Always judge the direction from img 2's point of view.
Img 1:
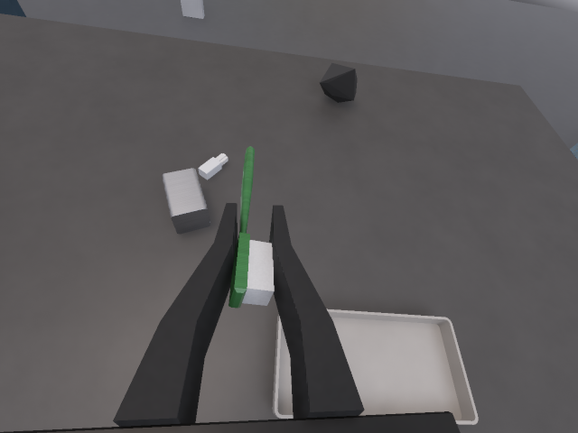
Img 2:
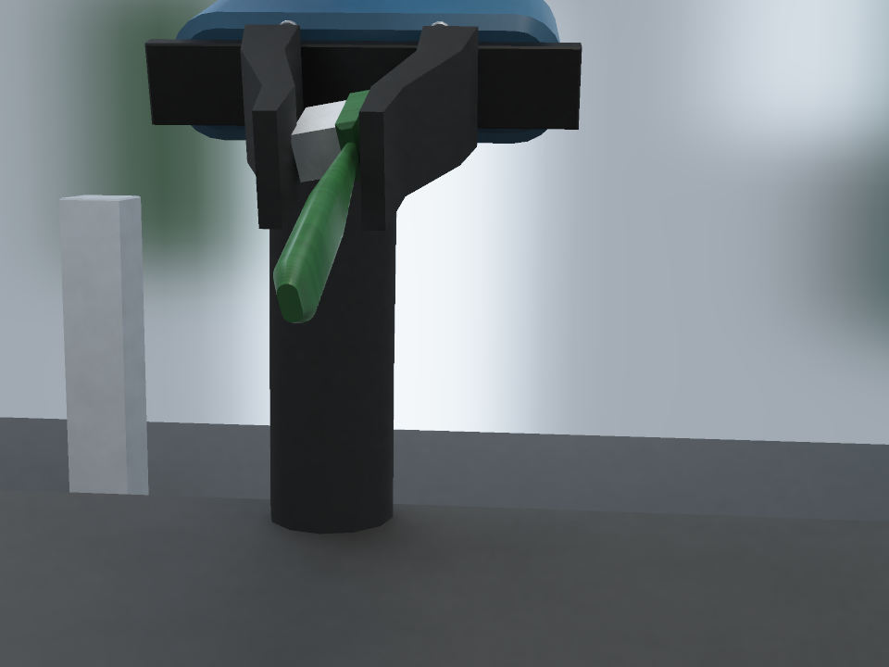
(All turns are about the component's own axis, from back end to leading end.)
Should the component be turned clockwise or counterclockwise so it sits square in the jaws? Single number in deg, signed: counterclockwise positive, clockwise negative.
-11
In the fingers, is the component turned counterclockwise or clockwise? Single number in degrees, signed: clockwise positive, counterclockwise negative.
-11
